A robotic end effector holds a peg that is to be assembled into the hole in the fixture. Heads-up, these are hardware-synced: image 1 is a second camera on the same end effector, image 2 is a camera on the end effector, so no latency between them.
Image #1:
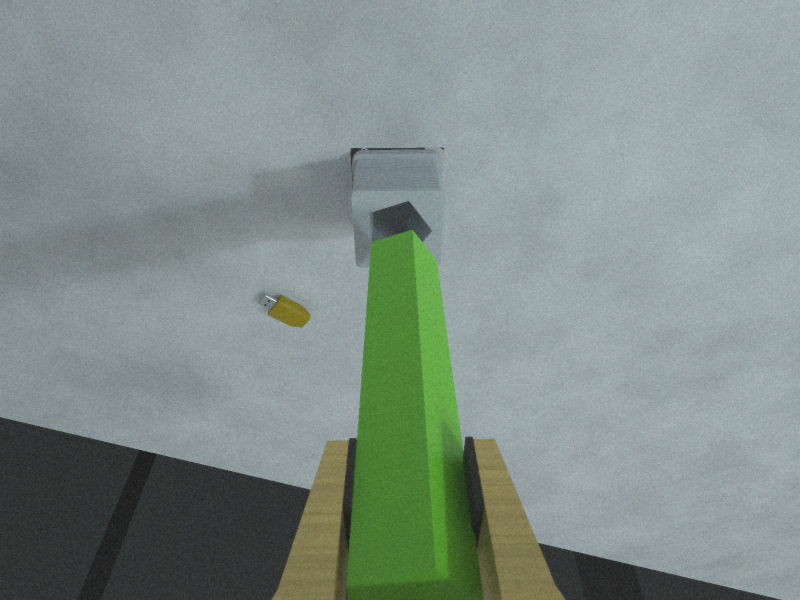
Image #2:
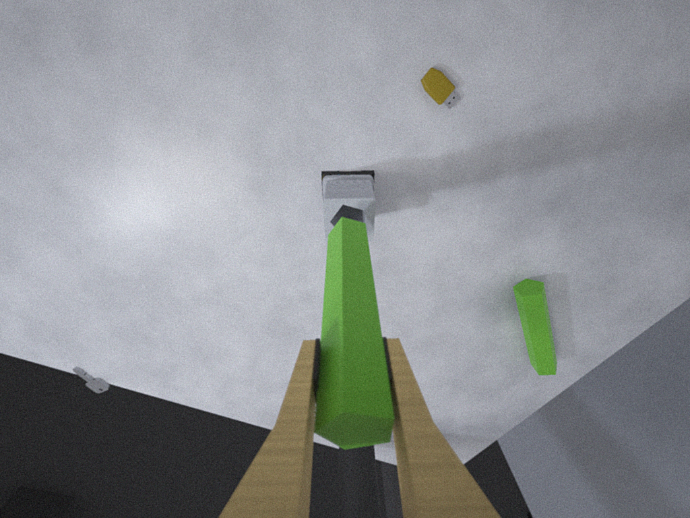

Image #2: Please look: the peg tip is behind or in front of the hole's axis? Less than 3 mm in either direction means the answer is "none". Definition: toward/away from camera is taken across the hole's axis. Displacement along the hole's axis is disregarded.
none
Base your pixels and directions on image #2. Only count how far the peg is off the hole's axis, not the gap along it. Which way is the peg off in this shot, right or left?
It's off to the left.
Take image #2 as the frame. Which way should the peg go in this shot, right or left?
It should go right.
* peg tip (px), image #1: (401, 260)
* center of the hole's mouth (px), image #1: (398, 231)
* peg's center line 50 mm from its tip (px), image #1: (403, 359)
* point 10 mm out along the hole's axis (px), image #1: (398, 244)
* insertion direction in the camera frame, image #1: [-0.01, -0.58, 0.81]
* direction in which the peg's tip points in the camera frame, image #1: [-0.01, -0.58, 0.81]
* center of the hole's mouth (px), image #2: (349, 221)
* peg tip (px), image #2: (348, 234)
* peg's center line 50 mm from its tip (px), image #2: (351, 291)
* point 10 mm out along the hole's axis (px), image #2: (349, 229)
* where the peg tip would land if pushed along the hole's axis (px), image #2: (348, 219)
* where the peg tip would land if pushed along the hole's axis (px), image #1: (400, 234)
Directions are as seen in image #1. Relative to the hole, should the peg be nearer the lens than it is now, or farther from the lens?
Nearer
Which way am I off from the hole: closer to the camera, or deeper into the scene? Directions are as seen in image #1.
Deeper into the scene.
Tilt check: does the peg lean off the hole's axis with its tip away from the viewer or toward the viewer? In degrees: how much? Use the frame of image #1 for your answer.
0°
